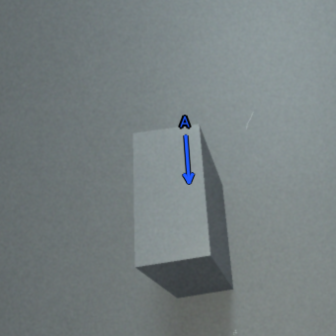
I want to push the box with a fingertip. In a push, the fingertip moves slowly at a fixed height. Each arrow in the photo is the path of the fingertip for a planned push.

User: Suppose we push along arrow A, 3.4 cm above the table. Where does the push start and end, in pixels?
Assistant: From (185, 136) to (189, 182)

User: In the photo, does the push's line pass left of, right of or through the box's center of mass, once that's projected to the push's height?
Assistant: Through it

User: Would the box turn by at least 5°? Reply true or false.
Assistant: false
